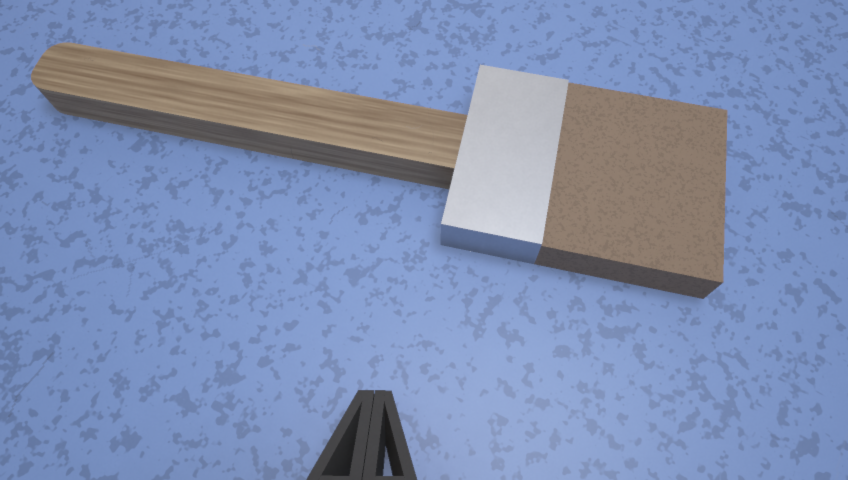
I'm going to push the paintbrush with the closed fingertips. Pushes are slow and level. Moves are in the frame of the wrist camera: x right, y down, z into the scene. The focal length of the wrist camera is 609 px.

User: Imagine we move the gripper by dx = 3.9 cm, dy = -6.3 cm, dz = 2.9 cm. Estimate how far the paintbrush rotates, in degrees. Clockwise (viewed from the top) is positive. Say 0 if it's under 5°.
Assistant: -16
